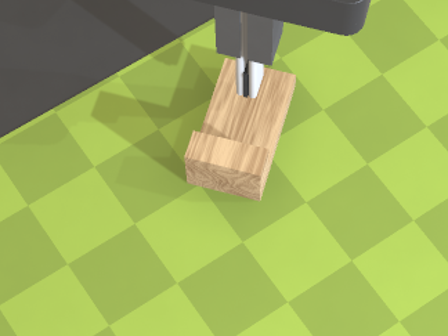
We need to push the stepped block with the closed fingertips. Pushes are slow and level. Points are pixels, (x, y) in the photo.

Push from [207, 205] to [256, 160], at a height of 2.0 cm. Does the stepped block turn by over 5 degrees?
Yes
